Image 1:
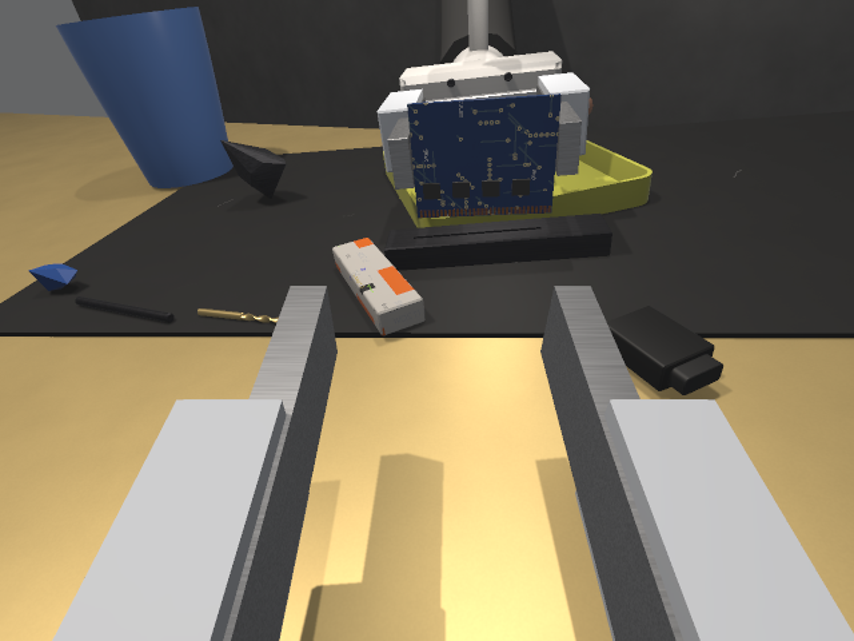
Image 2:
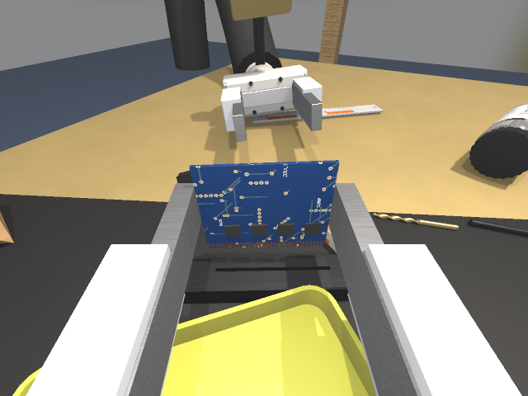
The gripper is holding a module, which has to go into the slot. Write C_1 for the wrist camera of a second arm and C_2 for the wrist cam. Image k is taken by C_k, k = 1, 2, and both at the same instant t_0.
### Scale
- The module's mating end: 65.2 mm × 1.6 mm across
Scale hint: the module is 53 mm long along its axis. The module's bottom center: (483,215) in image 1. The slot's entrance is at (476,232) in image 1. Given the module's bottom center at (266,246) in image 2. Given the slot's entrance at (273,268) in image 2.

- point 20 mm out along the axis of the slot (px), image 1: (474,195)
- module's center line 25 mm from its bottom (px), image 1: (483,164)
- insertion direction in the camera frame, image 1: [0.11, 0.82, 0.57]
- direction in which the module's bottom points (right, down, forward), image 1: [0.08, 0.80, 0.60]
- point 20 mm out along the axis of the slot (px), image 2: (274,246)
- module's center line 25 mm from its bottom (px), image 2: (265,212)
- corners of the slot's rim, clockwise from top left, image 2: (216,268), (328,266), (329,269), (216,271)
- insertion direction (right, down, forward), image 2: [0.00, 0.76, 0.64]
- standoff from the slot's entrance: 12 mm
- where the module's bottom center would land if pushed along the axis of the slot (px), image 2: (265,259)
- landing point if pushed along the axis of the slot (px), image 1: (484,238)
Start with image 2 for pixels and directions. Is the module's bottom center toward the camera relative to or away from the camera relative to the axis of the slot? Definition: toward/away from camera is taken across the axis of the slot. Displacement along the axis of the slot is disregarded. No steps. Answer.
away
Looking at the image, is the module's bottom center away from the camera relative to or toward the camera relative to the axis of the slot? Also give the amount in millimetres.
6 mm away
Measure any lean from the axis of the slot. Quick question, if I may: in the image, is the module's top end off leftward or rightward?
It is off 2.4° leftward.
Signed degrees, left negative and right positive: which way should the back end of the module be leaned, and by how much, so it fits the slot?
+2.4°
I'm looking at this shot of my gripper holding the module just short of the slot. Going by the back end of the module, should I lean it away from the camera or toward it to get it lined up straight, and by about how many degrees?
Toward the camera, 1.5°
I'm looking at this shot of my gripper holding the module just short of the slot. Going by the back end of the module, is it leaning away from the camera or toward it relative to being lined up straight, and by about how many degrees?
Away from the camera, 1.5°
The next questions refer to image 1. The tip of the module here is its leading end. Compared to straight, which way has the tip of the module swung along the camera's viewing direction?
Away from the camera
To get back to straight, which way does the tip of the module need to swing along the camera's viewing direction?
Toward the camera
